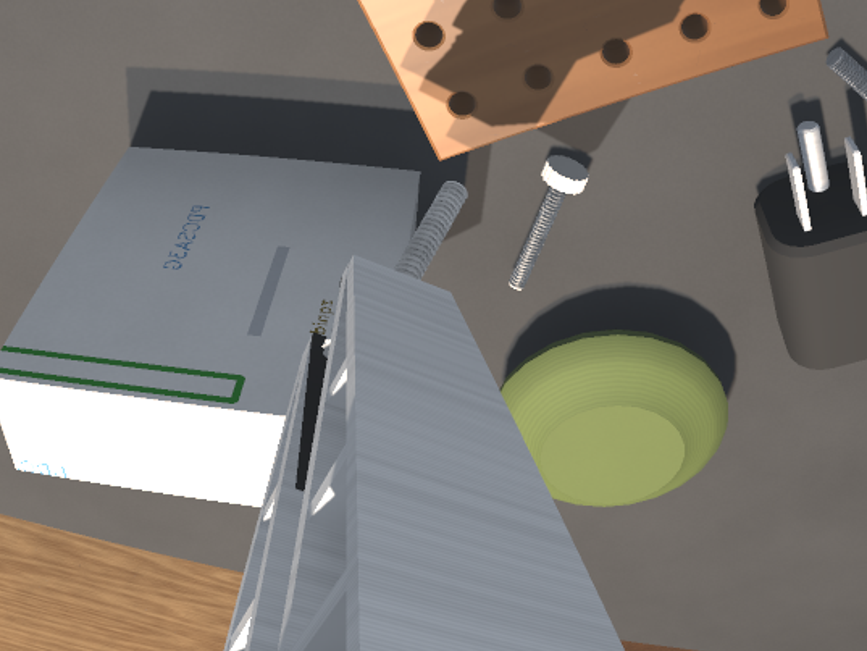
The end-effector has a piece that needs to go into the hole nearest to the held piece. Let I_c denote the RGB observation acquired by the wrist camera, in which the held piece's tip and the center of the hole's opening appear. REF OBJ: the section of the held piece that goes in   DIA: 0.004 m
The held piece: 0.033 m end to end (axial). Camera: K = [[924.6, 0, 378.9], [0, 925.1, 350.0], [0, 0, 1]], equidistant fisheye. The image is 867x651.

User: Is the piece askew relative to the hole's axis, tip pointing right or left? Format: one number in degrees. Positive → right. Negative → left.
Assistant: 17.7

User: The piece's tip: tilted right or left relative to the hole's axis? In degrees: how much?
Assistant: Right, 17.7 degrees

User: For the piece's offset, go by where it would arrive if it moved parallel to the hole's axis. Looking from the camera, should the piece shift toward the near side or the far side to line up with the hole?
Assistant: Far side

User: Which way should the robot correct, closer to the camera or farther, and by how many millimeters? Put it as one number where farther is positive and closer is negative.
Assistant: +2.9 mm

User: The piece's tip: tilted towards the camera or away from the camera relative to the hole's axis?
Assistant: Towards
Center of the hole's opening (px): x=462, y=105
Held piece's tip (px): x=455, y=190
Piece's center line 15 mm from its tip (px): x=414, y=261
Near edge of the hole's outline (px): x=463, y=93
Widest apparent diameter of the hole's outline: 27 px
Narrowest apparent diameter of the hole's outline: 24 px
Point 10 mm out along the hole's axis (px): x=459, y=131
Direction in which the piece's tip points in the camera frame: [0.42, -0.74, 0.52]
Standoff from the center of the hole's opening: 33.7 mm
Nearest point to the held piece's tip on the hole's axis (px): x=452, y=206
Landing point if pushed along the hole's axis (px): x=464, y=90
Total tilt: 22.0 degrees
